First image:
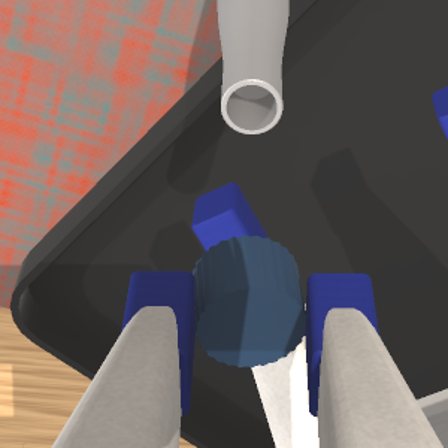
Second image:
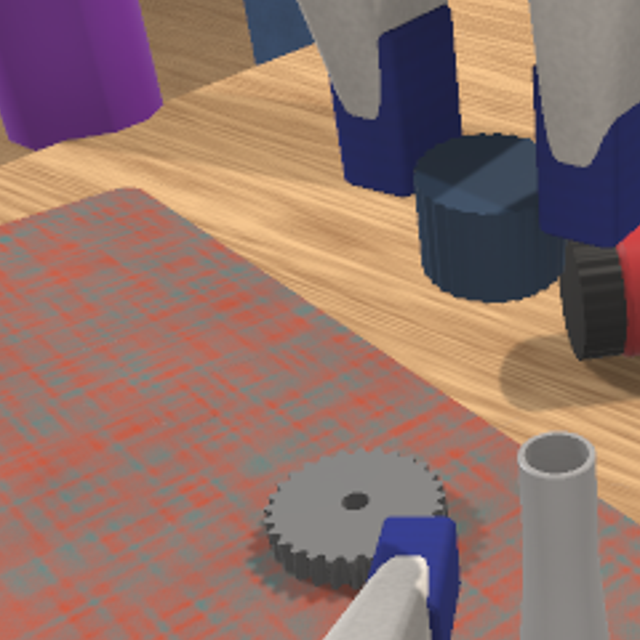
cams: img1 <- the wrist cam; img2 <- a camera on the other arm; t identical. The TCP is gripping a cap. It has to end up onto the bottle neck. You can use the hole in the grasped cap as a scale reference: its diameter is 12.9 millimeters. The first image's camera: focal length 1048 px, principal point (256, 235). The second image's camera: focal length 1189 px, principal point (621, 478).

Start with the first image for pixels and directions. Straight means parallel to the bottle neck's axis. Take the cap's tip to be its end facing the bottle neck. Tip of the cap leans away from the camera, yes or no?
No

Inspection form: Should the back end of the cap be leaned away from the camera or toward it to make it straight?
The back end should be leaned 5.2° toward the camera.

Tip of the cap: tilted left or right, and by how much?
Left by 5.6°

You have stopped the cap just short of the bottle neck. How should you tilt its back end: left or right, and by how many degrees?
Left, 5.6°

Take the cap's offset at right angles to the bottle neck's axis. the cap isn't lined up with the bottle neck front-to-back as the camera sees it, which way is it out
back, away from the camera
